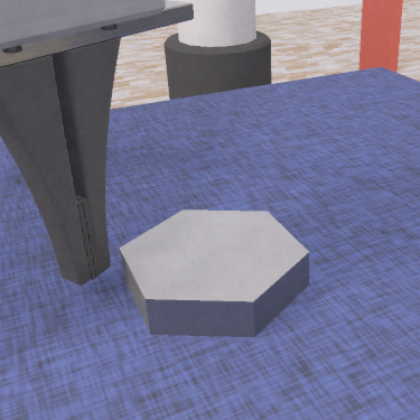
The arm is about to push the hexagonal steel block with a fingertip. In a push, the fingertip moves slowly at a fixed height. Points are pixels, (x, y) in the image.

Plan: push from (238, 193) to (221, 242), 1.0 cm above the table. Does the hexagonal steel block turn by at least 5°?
No.
